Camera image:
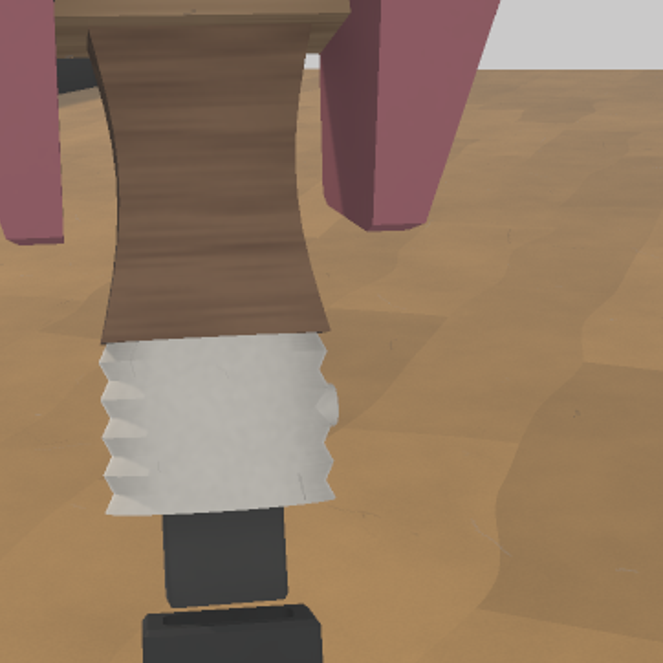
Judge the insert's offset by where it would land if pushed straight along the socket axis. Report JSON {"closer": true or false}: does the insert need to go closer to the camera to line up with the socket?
{"closer": true}
